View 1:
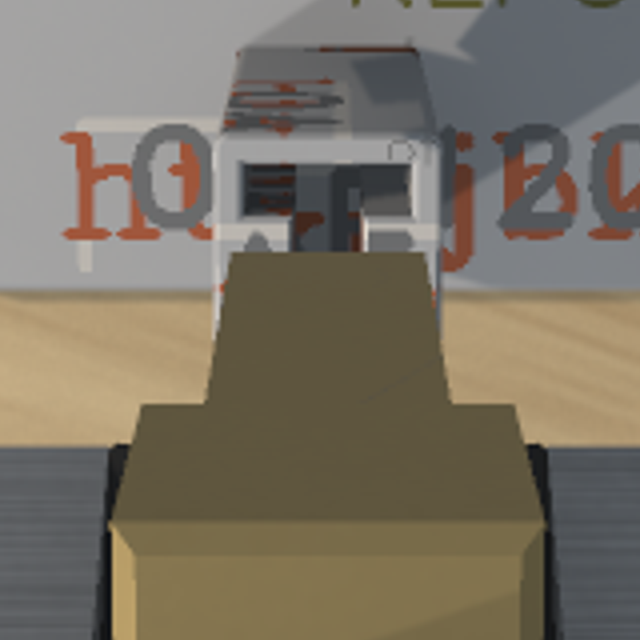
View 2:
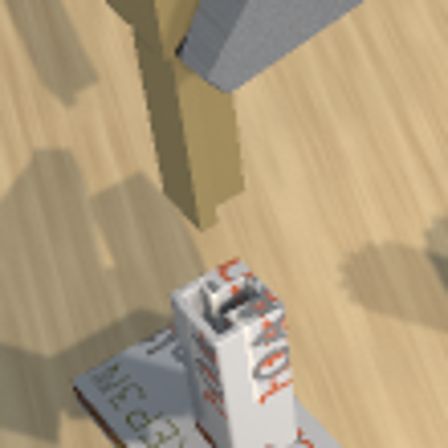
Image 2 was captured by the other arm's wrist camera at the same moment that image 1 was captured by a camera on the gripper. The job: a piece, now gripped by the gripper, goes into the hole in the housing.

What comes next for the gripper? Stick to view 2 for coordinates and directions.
It's lined up and straight, so guide it straight in.
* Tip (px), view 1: (328, 345)
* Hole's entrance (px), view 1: (327, 246)
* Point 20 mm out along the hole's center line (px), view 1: (327, 318)
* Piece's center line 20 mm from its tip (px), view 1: (328, 445)
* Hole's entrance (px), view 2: (226, 299)
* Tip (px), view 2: (210, 197)
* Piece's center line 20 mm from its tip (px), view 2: (196, 108)
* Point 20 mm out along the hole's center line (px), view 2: (215, 225)
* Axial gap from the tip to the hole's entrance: 27.0 mm
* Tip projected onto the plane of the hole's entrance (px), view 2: (225, 300)
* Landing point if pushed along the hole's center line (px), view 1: (328, 244)
